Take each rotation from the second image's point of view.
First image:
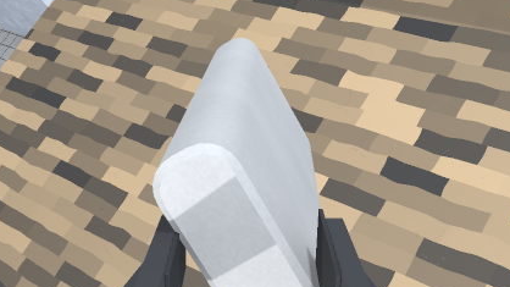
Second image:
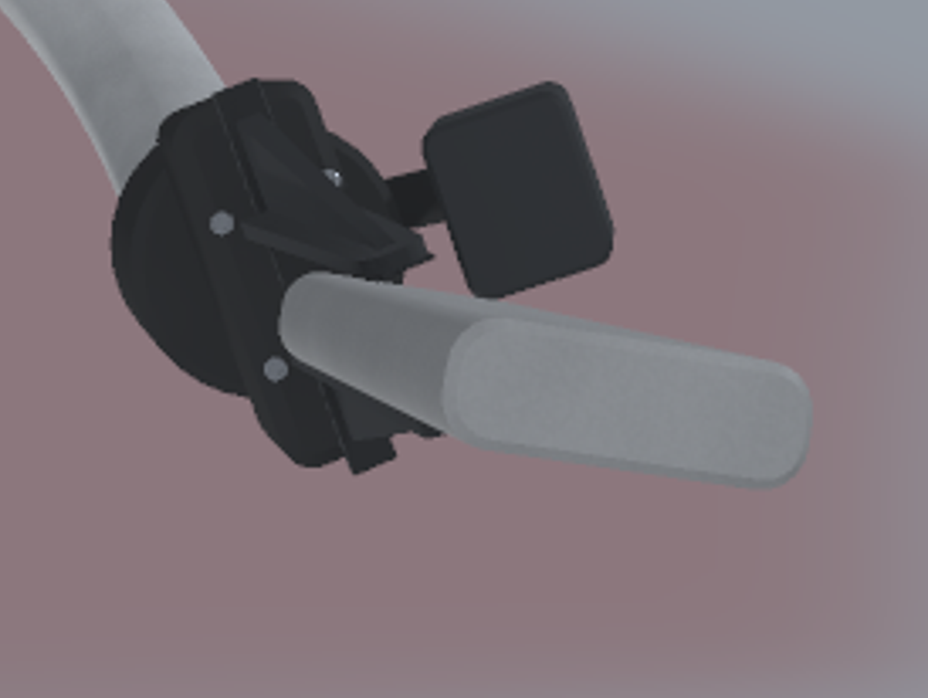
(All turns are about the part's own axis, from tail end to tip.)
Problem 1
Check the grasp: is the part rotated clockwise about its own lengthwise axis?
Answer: Yes
